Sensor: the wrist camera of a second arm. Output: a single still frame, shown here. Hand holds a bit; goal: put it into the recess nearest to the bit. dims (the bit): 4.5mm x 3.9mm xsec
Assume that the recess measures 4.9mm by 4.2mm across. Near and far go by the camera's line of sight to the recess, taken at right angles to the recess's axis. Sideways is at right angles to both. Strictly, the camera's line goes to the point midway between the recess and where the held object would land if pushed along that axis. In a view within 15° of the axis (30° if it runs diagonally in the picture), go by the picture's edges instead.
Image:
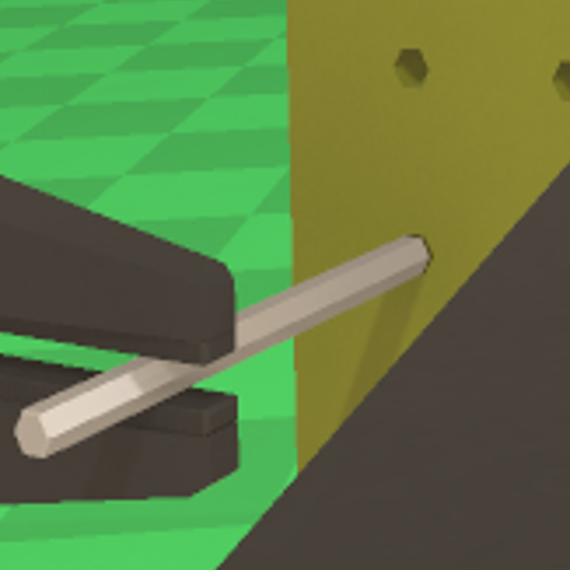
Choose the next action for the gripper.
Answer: It's lined up and straight, so slide it straight in.
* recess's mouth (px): (415, 253)
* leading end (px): (414, 254)
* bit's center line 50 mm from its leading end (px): (40, 430)
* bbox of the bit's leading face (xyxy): [398, 235, 430, 272]
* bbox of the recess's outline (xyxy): [398, 233, 432, 274]
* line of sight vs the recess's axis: 42 degrees
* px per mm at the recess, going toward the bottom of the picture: 9.3
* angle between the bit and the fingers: 90 degrees

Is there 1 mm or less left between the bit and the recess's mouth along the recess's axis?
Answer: yes
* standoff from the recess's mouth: 0.2 mm
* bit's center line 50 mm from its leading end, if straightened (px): (40, 432)
